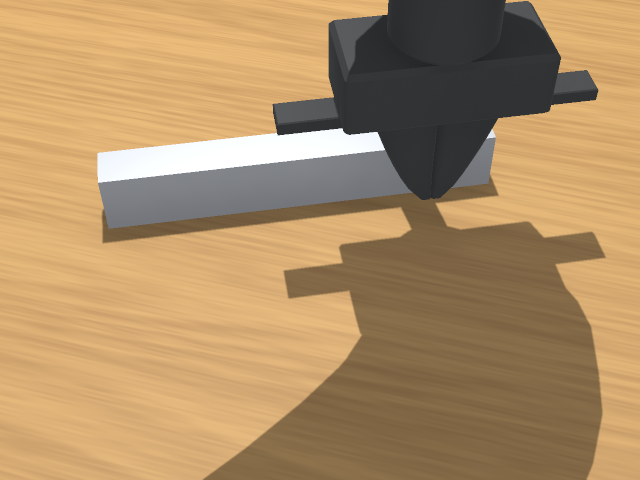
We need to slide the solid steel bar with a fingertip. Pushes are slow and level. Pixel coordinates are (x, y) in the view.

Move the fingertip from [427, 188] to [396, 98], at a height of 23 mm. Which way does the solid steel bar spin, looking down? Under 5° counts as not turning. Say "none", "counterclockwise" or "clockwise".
counterclockwise
